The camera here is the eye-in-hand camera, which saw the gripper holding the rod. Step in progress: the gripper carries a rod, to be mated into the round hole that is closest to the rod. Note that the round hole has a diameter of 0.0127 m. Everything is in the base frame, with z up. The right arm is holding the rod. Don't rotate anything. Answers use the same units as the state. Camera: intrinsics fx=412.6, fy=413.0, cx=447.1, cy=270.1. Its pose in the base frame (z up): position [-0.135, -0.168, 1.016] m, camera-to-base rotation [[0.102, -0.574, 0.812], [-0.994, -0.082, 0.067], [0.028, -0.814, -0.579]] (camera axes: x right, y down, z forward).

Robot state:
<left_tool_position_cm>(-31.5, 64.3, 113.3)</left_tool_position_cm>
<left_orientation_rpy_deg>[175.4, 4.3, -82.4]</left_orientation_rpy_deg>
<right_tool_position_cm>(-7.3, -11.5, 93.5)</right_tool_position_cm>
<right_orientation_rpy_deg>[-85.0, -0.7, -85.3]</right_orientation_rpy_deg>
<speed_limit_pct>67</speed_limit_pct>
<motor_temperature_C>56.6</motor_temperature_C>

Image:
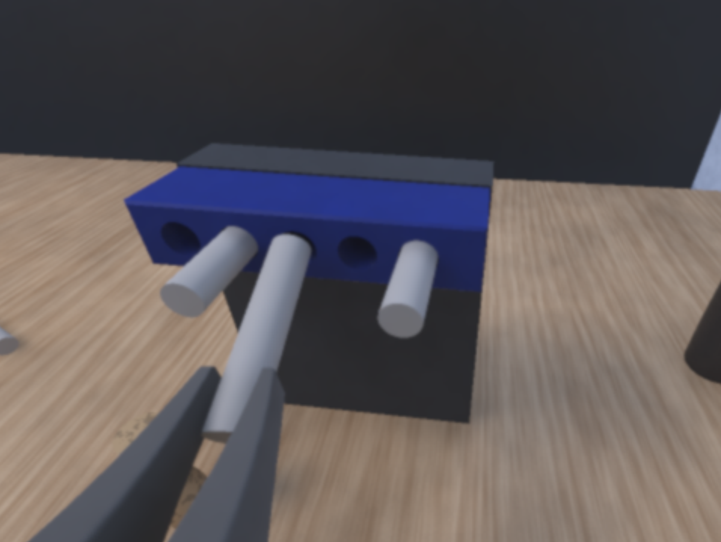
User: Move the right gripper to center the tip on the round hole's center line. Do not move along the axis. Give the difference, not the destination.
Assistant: (0.0, 0.0, -0.2)

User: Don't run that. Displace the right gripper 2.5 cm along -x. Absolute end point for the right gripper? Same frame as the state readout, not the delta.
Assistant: (-9.8, -11.5, 93.5)
